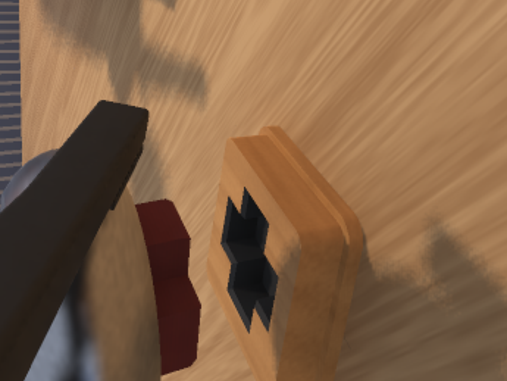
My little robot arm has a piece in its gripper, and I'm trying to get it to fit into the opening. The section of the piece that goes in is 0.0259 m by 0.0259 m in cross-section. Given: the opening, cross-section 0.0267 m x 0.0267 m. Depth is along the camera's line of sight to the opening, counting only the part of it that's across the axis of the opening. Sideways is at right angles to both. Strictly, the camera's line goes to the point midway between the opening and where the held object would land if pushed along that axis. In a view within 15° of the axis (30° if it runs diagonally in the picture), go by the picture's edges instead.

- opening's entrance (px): (246, 258)
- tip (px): (176, 279)
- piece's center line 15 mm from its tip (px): (90, 301)
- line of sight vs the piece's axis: 74.9°
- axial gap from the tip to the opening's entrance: 25.0 mm
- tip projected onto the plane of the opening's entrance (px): (298, 255)
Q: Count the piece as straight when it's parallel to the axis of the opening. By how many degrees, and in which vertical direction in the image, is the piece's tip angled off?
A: 2.5° up
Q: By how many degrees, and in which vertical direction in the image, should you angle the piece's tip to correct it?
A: 2.5° down
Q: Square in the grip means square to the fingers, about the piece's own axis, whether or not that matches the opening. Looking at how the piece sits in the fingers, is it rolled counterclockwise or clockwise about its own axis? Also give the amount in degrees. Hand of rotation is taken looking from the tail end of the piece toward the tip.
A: counterclockwise, 1.2°
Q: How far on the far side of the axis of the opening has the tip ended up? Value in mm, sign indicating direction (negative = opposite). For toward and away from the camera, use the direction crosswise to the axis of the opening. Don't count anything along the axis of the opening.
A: -25.7
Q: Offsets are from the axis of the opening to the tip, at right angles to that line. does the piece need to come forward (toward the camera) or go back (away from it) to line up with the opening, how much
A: back, 25.7 mm
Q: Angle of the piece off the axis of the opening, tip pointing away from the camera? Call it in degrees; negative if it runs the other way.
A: -2.2
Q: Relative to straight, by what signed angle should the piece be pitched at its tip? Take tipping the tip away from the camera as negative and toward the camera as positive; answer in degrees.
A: -2.2°
